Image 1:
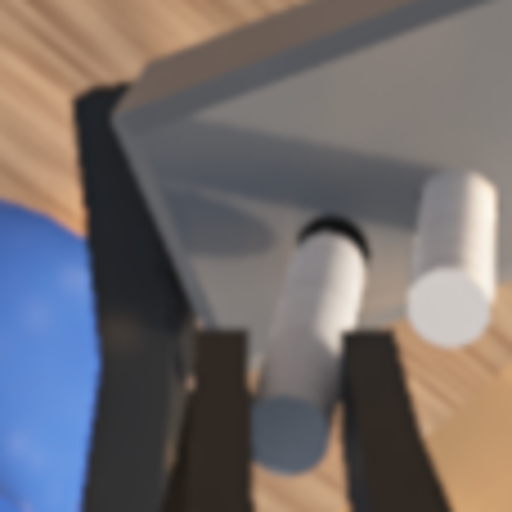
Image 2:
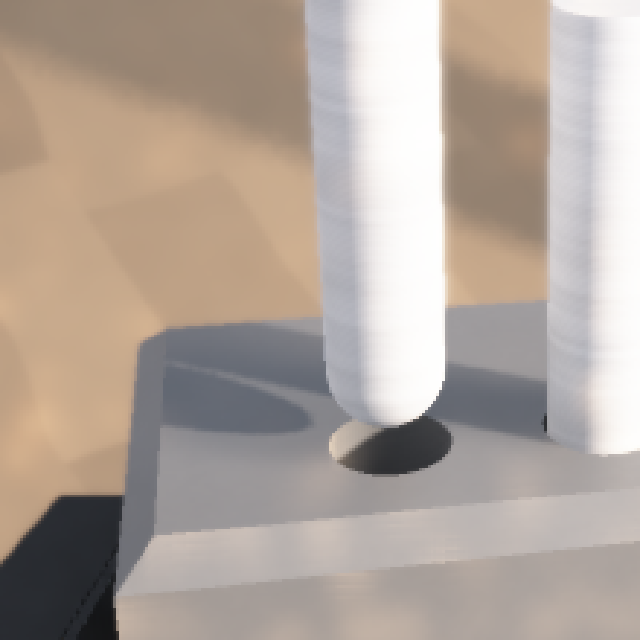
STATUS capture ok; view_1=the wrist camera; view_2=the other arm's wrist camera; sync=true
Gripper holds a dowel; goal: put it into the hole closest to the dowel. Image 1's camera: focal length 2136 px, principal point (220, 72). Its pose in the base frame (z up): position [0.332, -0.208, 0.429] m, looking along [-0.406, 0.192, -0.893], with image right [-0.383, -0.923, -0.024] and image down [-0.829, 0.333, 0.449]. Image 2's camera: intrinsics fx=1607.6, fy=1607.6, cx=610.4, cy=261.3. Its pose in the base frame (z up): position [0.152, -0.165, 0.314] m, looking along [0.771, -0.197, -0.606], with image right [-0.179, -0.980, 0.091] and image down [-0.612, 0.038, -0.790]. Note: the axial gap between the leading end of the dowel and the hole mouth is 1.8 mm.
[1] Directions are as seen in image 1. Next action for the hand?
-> It's lined up and straight, so guide it straight in.
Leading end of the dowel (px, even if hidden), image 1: (329, 258)
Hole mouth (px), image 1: (331, 251)
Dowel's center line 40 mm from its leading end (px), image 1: (289, 424)
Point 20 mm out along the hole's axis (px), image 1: (314, 324)
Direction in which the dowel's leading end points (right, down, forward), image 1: [0.13, -0.26, 0.96]
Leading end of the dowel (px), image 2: (387, 417)
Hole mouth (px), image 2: (390, 442)
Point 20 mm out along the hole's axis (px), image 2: (379, 141)
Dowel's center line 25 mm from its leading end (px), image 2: (372, 26)
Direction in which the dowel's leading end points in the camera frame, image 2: [-0.03, 0.91, 0.42]
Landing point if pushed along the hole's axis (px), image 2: (388, 443)
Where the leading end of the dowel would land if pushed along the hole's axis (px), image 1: (330, 252)
